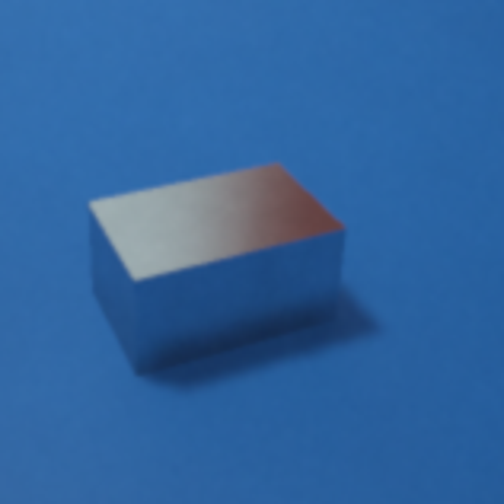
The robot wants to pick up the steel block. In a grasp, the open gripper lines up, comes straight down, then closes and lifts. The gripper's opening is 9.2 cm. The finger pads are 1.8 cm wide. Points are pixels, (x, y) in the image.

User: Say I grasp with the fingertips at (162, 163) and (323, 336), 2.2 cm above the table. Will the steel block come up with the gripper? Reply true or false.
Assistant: true
